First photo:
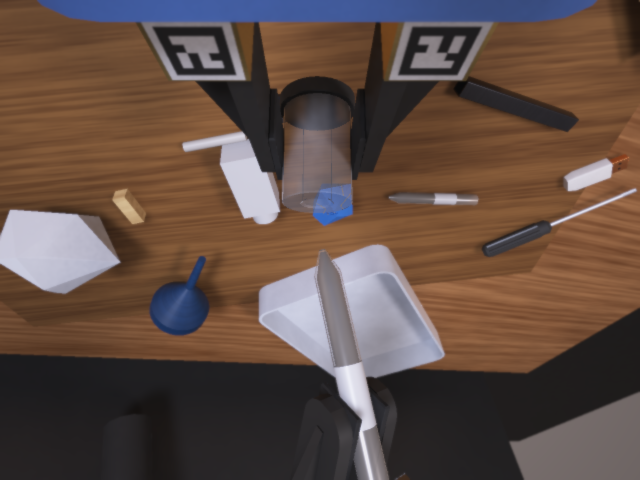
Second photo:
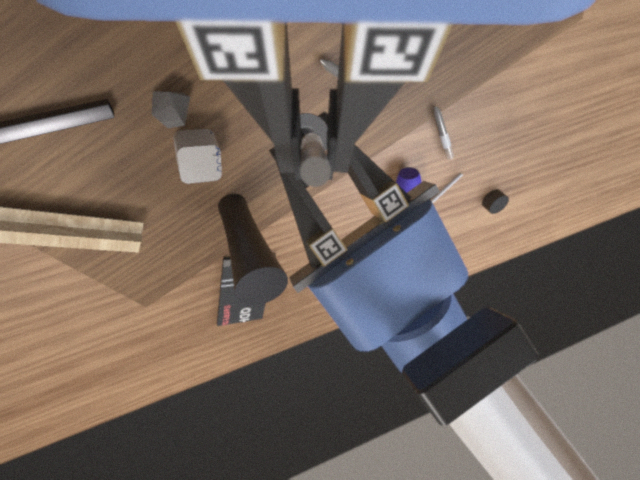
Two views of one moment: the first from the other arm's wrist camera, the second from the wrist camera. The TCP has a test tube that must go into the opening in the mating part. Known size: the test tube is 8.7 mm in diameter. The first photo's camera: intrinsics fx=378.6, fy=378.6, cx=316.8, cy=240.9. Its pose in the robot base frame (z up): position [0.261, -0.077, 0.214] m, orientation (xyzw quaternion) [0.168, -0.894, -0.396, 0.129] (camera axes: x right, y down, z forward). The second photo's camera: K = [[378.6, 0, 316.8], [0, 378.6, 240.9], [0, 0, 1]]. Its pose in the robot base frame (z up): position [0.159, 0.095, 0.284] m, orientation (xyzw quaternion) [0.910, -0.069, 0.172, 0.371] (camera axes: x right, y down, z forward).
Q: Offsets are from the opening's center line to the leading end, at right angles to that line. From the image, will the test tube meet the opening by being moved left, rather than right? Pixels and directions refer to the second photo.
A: No

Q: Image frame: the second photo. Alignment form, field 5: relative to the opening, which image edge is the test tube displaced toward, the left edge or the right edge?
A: Left edge

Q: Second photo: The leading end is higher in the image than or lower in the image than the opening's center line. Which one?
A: lower

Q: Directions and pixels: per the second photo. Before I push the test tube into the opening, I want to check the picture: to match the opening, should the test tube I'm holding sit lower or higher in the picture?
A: higher

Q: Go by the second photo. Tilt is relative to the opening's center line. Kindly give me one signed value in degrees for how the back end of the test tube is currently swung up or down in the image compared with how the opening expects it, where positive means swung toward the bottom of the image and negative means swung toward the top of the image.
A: +7°

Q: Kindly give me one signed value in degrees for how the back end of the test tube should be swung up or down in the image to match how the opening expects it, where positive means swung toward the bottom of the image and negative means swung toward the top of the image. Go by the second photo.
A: -7°
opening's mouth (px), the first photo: [317, 203]
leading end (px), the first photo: [322, 249]
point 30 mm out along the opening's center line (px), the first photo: [317, 294]
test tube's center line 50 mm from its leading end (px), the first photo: [358, 412]
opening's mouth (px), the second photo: [306, 137]
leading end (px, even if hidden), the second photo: [311, 140]
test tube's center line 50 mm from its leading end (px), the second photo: [313, 159]
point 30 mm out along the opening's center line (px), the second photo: [319, 136]
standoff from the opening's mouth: 16 mm
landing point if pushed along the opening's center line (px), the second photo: [305, 140]
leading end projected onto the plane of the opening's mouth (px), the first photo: [322, 202]
